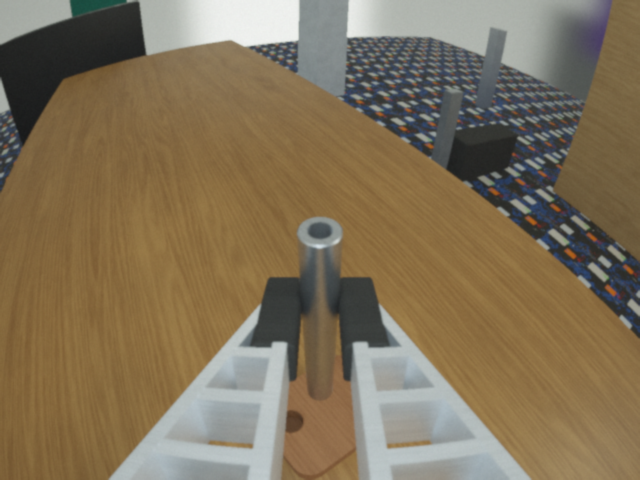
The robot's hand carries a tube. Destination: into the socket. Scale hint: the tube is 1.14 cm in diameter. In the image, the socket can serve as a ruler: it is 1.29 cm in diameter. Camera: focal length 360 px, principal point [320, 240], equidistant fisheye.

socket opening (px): [290, 420]
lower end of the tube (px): [320, 389]
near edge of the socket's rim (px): [291, 432]
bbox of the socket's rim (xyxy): [278, 409, 303, 431]
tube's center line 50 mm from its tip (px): [320, 328]
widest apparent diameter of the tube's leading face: 26 px
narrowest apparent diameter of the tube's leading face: 23 px
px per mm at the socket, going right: 1.9
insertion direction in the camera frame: [-0.02, 0.74, 0.67]
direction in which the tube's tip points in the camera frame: [0.00, 0.74, 0.67]
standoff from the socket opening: 34.2 mm
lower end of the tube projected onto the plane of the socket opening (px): [318, 414]
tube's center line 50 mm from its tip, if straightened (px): [323, 328]
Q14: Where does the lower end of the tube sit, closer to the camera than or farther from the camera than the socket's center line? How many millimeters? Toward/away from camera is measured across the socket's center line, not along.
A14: farther, 2.8 mm
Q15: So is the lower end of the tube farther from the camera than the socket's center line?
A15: yes
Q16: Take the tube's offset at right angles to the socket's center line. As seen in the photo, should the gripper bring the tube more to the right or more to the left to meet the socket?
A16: It should bring it more to the left.
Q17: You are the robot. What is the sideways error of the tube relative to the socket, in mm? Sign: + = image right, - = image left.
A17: +14.6 mm
